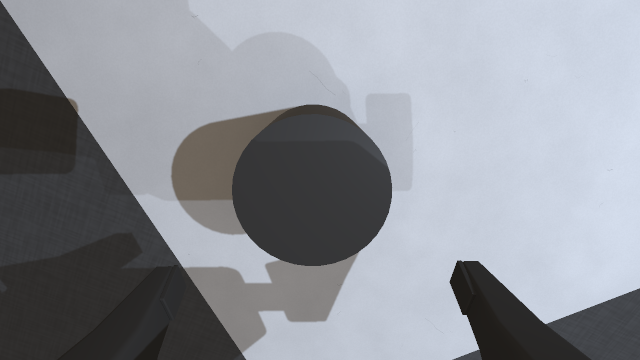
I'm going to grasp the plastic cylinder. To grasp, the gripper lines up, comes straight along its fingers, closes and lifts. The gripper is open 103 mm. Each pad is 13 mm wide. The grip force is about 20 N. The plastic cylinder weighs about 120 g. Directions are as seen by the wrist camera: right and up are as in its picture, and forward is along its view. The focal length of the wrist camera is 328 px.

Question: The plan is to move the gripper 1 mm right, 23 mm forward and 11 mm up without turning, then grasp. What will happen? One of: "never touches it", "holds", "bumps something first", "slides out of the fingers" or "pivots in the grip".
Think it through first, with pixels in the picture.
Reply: Open fingertips: [205, 236] and [433, 232]
Their height above the table: 28 mm
Way in: clear.
The fingers overlap it by 19 mm from their tips.
They meet a corner or a slope.
That's too steep for friction to hold.
Answer: slides out of the fingers
